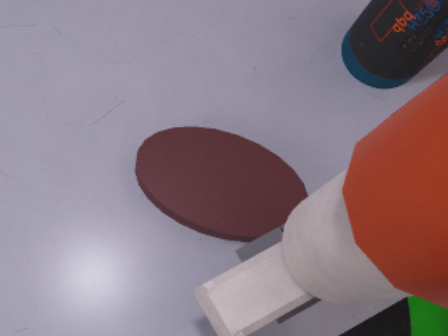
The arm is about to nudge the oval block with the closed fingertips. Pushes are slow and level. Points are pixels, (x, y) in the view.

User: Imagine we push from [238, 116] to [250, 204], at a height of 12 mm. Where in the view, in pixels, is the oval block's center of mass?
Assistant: [218, 184]

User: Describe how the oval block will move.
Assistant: It slides, and turns clockwise by about 40° (seen from above).
